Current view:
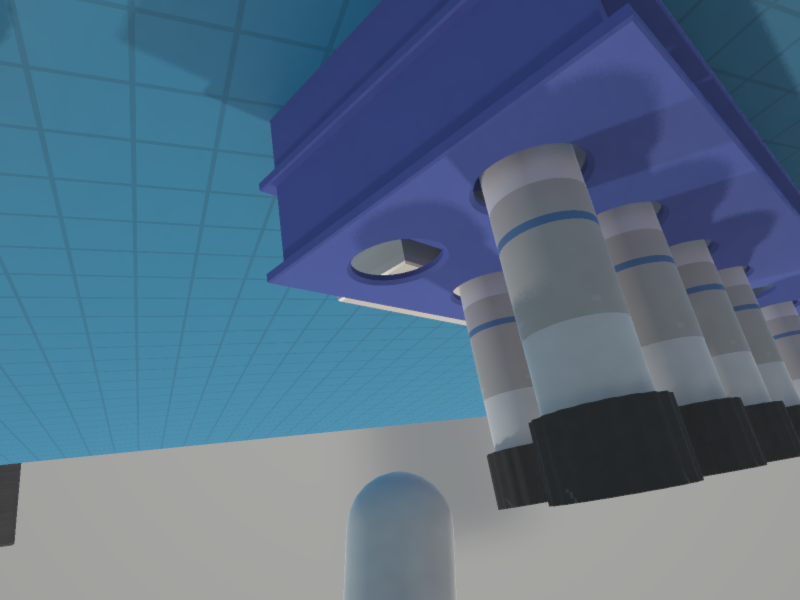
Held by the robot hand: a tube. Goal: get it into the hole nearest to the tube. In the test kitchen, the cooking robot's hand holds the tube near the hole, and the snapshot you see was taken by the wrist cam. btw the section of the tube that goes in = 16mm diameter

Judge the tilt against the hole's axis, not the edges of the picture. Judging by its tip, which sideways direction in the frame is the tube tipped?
Right
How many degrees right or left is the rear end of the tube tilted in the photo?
9° left.
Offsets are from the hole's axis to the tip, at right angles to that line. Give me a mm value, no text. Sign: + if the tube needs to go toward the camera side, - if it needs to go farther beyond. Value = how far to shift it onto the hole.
-12
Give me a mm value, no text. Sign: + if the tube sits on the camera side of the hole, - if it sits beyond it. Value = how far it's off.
12
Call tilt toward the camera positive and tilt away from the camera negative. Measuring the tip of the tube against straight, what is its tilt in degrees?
-5°
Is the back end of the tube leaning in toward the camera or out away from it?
toward
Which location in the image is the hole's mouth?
(398, 263)
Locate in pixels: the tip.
(400, 473)
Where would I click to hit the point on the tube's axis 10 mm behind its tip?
(400, 543)
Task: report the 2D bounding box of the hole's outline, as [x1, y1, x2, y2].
[351, 240, 444, 283]
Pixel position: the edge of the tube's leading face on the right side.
(410, 473)
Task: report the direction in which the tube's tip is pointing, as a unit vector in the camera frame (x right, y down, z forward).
[0.00, -0.90, 0.44]
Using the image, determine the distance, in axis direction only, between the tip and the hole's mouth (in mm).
41 mm
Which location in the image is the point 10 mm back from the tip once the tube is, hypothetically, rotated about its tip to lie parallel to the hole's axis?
(410, 542)
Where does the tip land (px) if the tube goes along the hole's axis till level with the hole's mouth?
(363, 241)
